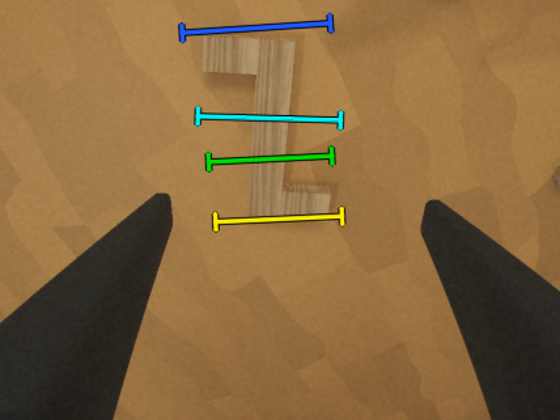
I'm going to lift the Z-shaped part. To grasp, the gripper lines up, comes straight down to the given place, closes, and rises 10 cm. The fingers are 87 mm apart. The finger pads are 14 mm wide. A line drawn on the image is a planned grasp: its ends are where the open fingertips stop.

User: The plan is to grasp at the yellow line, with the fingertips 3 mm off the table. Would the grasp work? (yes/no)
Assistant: no
